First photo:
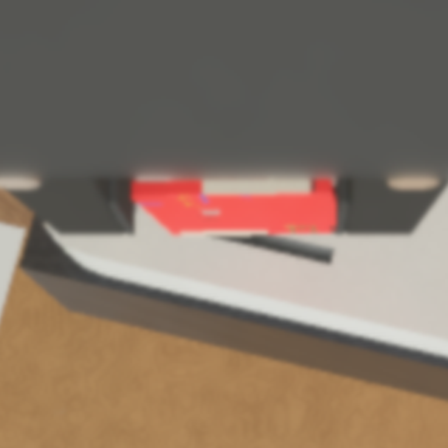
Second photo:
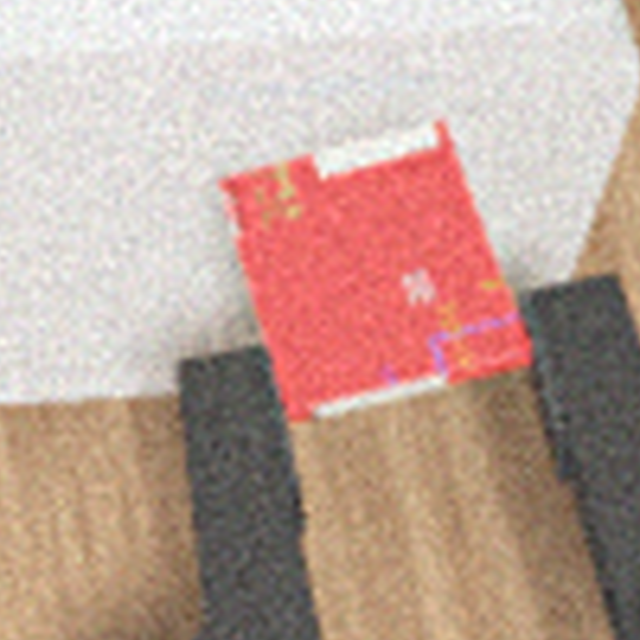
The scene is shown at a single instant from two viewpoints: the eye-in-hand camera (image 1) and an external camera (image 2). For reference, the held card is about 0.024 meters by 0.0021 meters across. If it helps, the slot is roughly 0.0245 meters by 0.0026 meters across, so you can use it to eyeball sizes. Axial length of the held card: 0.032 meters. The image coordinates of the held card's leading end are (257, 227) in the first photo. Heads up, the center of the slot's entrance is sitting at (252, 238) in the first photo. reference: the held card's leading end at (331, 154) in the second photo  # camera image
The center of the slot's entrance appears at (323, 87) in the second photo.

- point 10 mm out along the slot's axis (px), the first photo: (250, 223)
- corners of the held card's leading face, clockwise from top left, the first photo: (173, 221), (341, 219), (341, 233), (173, 235)
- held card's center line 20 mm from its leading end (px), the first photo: (242, 204)
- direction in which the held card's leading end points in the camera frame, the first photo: [0.06, 0.16, 0.98]
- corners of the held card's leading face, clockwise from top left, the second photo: (217, 177), (444, 117), (445, 130), (219, 190)
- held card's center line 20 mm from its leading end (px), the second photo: (379, 297)
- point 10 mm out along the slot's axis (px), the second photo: (341, 161)
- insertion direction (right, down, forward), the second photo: [-0.09, -0.85, 0.52]
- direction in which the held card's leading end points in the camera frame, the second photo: [-0.13, -0.80, 0.58]
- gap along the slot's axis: 9.0 mm
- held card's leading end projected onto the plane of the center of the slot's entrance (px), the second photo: (315, 88)
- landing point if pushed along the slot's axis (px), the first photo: (258, 240)
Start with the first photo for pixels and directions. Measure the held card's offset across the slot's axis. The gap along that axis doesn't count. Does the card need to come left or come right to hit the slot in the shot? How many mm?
Left, 0.9 mm
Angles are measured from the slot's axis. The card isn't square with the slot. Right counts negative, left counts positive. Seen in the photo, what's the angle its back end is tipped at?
4°
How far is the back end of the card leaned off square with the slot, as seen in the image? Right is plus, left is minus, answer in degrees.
-4°
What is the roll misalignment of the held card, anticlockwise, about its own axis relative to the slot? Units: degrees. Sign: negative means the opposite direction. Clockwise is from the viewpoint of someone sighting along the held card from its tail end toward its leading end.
13
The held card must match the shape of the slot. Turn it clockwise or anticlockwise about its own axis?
clockwise
